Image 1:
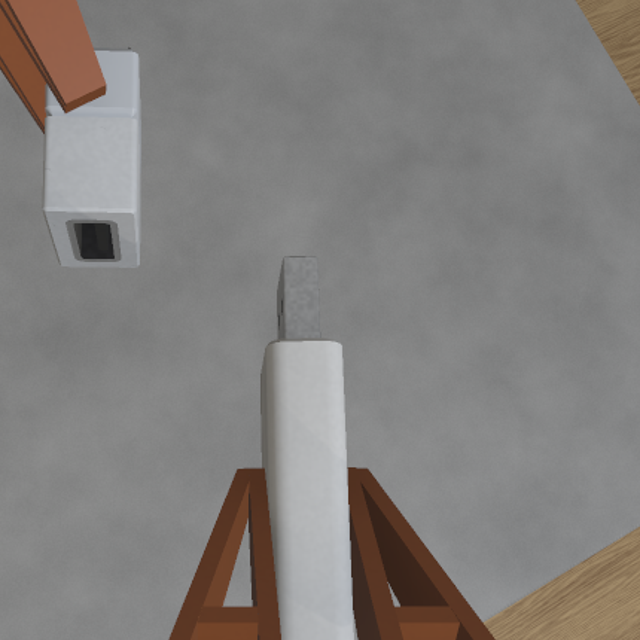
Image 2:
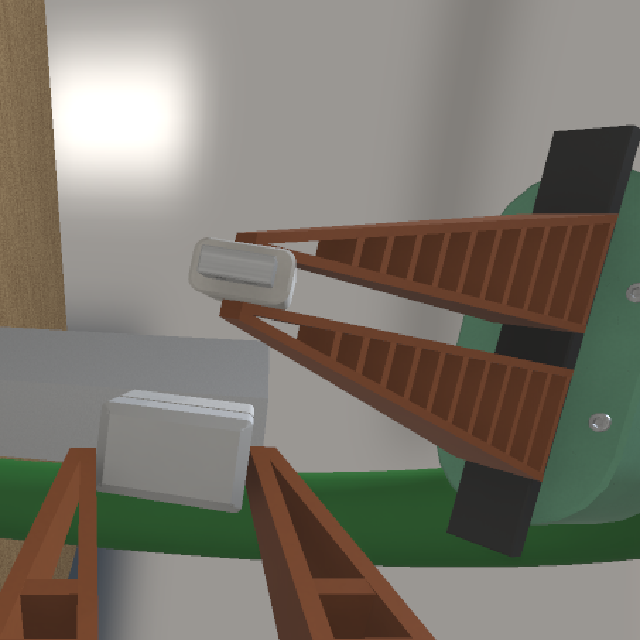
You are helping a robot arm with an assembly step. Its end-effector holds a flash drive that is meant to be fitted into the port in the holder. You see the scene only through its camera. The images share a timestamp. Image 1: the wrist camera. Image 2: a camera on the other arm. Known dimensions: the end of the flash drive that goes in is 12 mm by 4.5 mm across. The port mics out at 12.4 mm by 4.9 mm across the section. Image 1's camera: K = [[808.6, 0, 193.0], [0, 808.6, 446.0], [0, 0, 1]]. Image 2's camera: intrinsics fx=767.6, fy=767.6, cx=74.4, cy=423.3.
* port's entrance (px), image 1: (94, 241)
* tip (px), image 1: (296, 274)
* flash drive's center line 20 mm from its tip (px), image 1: (300, 417)
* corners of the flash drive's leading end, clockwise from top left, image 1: (282, 255), (318, 255), (307, 291), (276, 291)
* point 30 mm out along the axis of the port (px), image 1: (91, 453)
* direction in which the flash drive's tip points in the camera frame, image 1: [0.00, -0.98, 0.20]
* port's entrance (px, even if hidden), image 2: (186, 434)
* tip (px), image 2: (235, 264)
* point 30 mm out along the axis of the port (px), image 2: (200, 415)
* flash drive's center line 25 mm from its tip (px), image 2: (245, 276)
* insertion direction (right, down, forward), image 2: [-0.23, 0.11, -0.97]
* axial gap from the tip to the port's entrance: 5.8 mm
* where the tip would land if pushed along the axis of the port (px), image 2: (234, 260)
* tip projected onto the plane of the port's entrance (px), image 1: (295, 234)
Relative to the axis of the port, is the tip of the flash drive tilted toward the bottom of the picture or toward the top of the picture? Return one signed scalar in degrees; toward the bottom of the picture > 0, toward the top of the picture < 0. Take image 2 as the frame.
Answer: 0
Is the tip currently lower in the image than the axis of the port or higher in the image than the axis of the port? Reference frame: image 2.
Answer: higher
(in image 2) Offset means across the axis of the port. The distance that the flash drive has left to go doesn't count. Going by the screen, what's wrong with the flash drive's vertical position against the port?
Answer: It's high
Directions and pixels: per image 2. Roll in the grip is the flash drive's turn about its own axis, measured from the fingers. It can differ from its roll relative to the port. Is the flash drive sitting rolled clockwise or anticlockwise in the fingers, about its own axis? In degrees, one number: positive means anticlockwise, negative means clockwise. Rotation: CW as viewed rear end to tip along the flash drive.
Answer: 0
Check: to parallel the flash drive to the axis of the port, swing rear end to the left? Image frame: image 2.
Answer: yes
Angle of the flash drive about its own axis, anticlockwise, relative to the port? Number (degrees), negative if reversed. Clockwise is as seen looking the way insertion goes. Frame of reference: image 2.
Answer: +4
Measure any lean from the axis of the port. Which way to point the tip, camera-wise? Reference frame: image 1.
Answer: Toward the camera.
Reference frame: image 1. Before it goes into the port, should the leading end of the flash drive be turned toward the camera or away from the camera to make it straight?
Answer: toward
